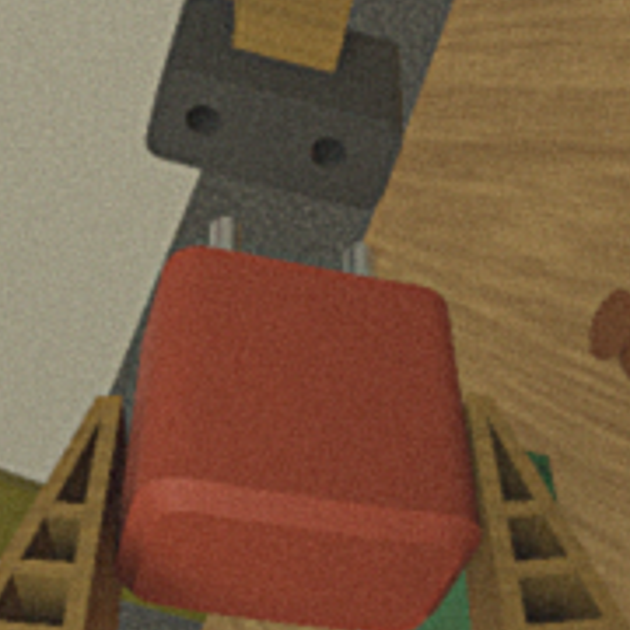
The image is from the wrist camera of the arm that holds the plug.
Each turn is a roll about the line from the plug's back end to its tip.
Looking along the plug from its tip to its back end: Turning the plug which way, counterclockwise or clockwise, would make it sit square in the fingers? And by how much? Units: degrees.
clockwise, 15°

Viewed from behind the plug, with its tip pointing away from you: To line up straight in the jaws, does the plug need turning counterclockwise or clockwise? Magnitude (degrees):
counterclockwise, 15°

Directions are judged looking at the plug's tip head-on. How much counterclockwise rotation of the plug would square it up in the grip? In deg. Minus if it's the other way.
-15

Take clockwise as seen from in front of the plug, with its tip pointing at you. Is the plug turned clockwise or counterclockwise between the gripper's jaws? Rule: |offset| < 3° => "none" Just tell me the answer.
counterclockwise
